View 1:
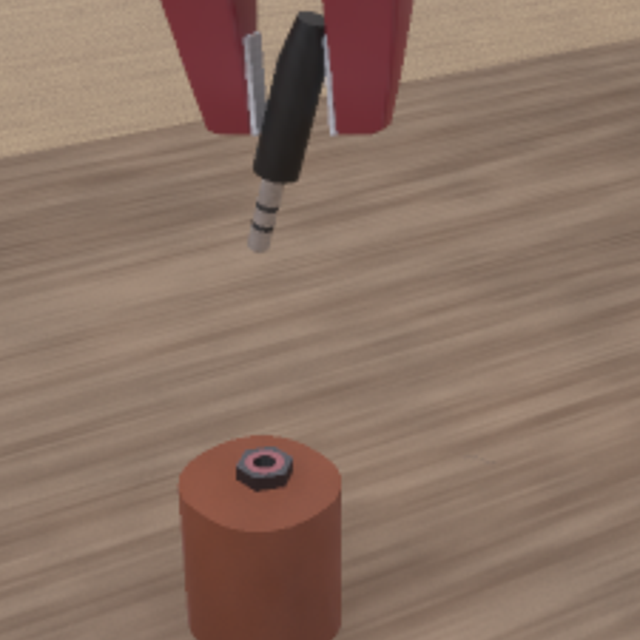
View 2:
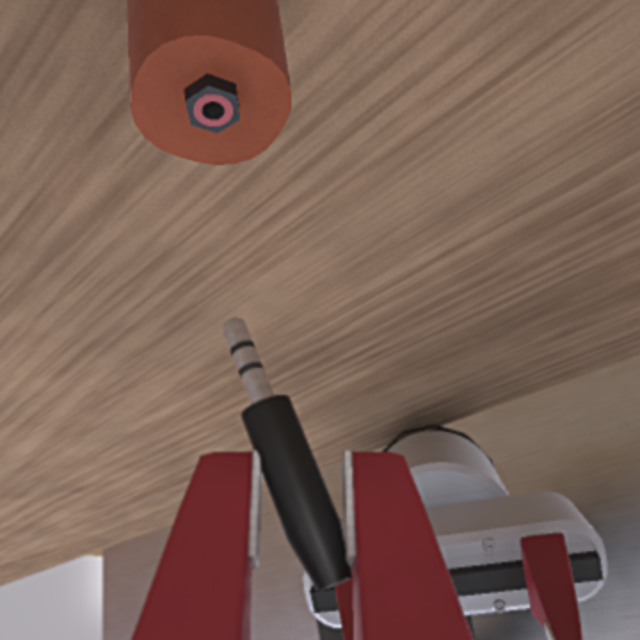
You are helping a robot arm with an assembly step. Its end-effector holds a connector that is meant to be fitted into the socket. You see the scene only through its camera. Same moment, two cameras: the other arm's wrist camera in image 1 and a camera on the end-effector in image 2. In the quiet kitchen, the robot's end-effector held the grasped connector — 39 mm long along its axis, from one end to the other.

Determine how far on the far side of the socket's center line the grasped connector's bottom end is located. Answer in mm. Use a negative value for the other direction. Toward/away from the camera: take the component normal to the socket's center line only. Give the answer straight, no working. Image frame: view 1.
0
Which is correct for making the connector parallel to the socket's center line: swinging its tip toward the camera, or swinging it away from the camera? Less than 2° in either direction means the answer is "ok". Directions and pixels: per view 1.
Toward
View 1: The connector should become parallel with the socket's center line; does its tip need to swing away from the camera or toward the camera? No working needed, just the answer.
Toward
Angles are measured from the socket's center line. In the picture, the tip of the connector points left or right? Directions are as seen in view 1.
left
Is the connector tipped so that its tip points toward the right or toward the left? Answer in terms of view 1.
Its tip points toward the left.
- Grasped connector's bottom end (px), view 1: (257, 248)
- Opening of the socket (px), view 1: (264, 462)
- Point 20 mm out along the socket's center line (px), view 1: (261, 360)
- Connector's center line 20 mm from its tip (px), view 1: (284, 136)
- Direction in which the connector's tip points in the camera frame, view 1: [-0.26, 0.79, 0.55]
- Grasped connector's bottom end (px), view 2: (232, 322)
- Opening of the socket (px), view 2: (213, 110)
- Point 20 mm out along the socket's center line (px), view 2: (221, 208)
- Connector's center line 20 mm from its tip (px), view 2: (281, 447)
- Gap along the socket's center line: 40 mm
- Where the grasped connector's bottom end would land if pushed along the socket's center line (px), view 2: (213, 110)
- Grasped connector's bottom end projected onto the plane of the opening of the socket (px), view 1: (264, 462)
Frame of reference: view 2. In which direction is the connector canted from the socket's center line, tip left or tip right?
Left
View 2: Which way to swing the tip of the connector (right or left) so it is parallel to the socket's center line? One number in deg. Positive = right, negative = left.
15
